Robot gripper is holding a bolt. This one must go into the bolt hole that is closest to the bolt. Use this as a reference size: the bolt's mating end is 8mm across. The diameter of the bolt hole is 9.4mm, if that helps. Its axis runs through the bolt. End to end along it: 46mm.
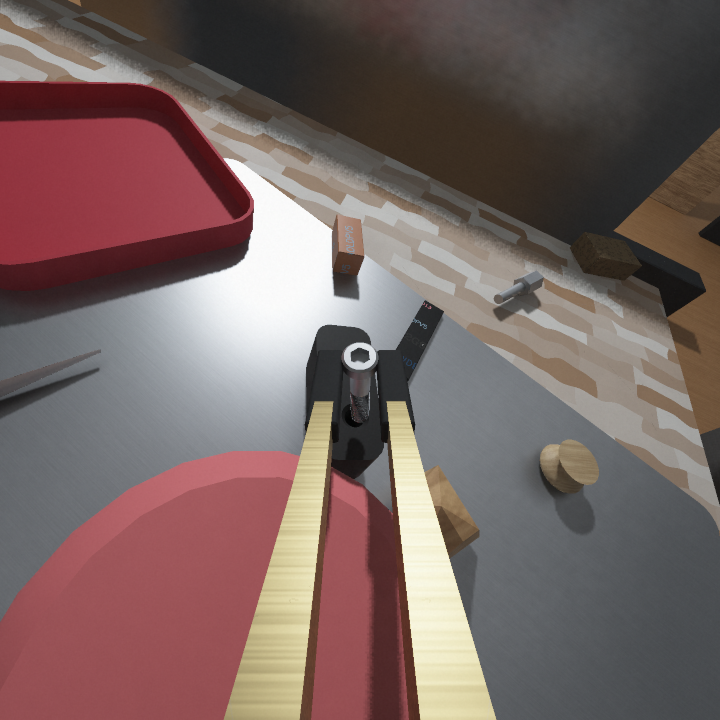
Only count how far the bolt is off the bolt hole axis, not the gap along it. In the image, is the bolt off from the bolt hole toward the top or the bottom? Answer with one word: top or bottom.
bottom
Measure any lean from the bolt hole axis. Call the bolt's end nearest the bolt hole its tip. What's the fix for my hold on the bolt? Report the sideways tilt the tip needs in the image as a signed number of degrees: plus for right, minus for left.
-16°
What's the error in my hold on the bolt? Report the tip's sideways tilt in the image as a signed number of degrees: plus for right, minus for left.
16°
